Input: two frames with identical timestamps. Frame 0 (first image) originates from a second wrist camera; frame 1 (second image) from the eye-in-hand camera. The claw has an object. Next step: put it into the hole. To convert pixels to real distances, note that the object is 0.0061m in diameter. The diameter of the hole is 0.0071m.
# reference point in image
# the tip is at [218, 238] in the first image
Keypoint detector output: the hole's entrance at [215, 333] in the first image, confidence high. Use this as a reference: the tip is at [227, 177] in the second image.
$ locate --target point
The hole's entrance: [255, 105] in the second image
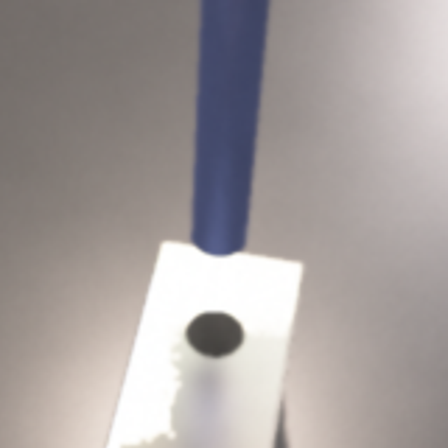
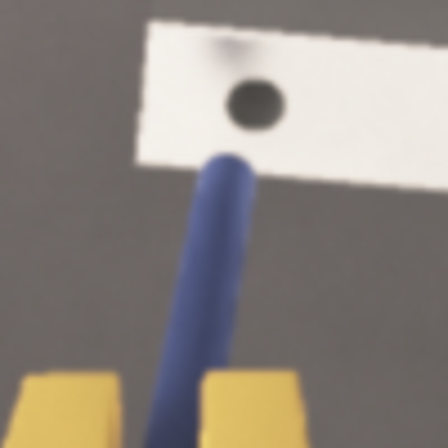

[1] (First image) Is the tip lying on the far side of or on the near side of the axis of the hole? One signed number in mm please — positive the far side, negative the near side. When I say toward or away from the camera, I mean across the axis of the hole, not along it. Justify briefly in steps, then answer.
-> The first image: tip at [218, 238], hole at [215, 333]
The second image: tip at [227, 177], hole at [255, 105]
Let g be the gap along the axis, d the offset away from the first image's camera, and s the offset to the right in the first image
s ≈ -0.3 mm
In the first image it looks 10.2 mm out along the axis: 0.58 g + 0.81 d = 10.2
In the second image it looks -2.9 mm across the axis (right is positive): -1.0 d - 0.03 s = -2.9
Solving: g = 13.5 mm, d = 2.9 mm
Answer: 2.9
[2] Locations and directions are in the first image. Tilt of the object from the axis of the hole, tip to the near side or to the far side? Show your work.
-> If it were straight, the object would be seen about 41° from end-on
It's seen about 45° from end-on
Its tail end leans 45 - 41 = 4° to the far side, so its tip points to the near side
Answer: Near side
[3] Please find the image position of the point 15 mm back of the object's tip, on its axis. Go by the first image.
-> [226, 129]
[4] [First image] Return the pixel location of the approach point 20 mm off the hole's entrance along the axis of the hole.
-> [223, 218]
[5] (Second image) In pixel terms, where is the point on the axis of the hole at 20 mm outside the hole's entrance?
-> [255, 211]
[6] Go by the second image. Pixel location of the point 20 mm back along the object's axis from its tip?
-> [206, 298]
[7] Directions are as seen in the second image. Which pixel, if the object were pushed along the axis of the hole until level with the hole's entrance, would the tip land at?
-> [230, 108]
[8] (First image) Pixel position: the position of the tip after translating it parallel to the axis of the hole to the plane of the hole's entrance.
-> [214, 312]
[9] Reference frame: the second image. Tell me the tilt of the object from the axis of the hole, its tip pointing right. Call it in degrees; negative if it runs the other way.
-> 5
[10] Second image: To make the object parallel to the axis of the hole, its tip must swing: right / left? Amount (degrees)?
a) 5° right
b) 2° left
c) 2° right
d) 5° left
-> d
